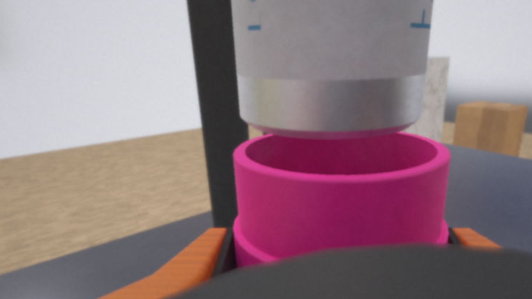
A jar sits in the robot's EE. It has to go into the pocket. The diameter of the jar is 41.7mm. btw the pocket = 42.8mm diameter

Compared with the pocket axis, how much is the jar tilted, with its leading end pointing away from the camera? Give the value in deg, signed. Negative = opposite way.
1
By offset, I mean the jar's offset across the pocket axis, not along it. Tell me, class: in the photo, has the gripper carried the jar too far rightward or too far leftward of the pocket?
It has carried it too far leftward.
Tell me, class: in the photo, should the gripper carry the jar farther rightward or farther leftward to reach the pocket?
It should carry it farther rightward.
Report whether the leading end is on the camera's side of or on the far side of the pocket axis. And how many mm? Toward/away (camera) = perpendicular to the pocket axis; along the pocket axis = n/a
Far side, 6 mm
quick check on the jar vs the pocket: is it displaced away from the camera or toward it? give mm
away from the camera, 6 mm
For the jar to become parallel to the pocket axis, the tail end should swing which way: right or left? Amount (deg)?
Left, 1°
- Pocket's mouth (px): (339, 146)
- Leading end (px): (329, 120)
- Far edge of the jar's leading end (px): (330, 107)
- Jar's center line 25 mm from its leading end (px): (330, 3)
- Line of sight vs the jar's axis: 79°
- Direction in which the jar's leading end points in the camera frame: [0.01, 0.93, 0.37]
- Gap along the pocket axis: 5 mm
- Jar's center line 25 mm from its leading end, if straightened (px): (329, 3)
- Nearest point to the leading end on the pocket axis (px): (339, 124)
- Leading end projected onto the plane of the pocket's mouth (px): (329, 140)
